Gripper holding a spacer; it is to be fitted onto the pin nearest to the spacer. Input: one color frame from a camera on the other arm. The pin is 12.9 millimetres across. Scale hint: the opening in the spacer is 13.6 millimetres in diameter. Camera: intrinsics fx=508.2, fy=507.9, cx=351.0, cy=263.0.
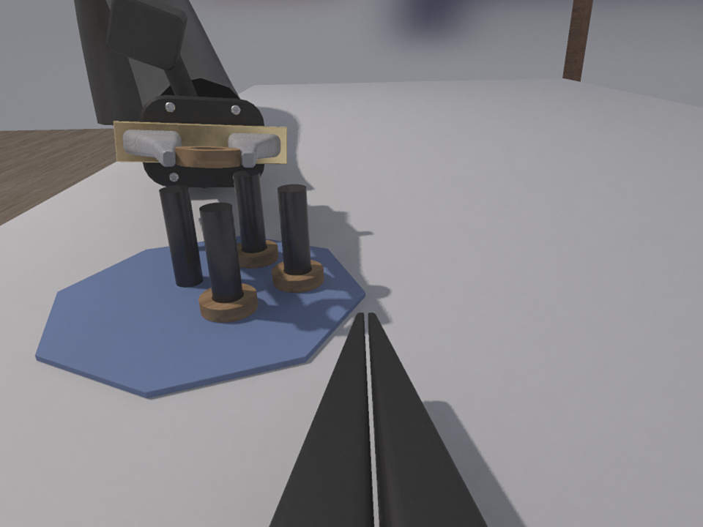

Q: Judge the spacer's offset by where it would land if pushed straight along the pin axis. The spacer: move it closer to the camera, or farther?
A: Closer
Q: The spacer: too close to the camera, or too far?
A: Too far
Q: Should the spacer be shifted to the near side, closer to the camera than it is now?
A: Yes
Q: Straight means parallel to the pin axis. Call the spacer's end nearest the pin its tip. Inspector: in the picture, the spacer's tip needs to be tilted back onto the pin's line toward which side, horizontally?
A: Right
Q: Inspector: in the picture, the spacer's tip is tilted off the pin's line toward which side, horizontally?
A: Left
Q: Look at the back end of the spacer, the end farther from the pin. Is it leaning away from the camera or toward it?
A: Away
